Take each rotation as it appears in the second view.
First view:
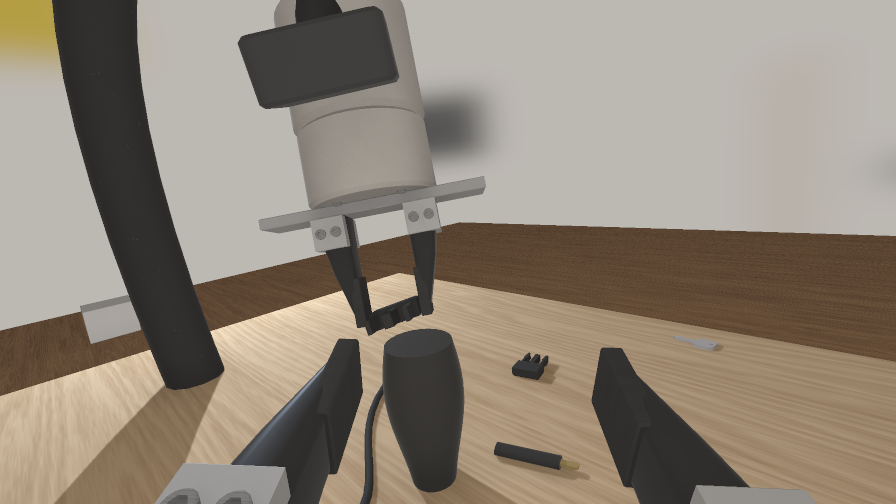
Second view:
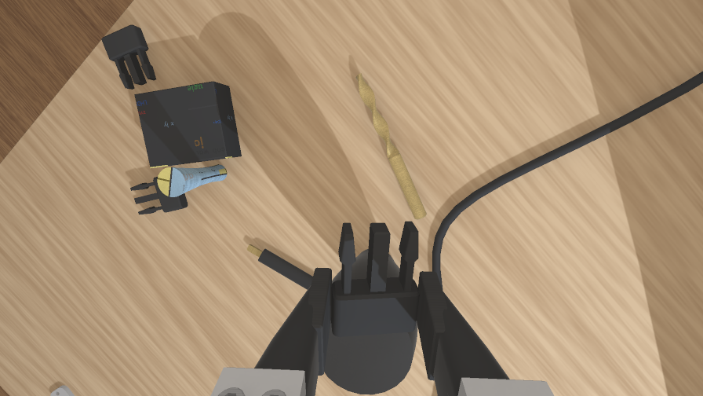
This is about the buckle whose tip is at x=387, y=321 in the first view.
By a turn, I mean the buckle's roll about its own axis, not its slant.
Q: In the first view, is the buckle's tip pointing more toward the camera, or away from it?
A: Toward
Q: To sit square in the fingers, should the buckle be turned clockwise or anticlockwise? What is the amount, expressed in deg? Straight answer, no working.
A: 9° clockwise
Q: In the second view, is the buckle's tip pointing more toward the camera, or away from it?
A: Toward
